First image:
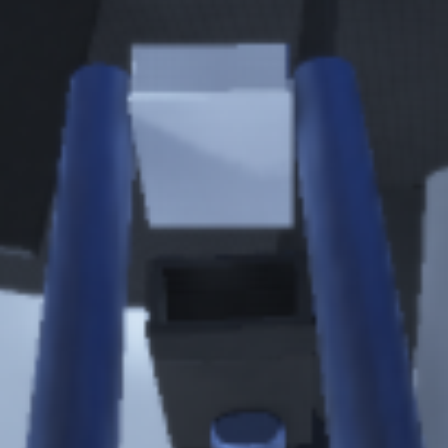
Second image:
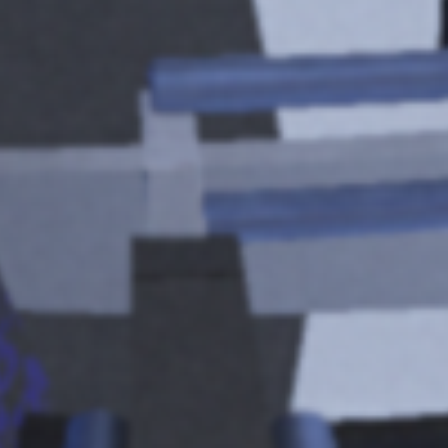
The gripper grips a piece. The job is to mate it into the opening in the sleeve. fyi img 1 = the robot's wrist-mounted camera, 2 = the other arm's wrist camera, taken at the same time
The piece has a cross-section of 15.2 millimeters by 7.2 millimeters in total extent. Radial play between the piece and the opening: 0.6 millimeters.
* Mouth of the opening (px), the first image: (229, 291)
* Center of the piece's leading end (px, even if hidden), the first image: (221, 203)
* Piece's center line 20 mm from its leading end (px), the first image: (211, 84)
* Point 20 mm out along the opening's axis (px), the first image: (221, 199)
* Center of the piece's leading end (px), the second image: (175, 215)
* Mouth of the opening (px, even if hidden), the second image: (185, 302)
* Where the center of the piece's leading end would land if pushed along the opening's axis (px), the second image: (181, 302)
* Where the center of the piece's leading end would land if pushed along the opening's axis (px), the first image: (229, 288)
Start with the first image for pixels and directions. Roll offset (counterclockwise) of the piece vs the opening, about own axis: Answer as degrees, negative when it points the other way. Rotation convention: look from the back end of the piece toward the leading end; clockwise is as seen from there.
-3.0
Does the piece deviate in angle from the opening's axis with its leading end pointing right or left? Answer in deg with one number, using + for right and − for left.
0.0
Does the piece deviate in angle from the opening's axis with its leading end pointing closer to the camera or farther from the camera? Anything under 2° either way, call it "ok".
ok
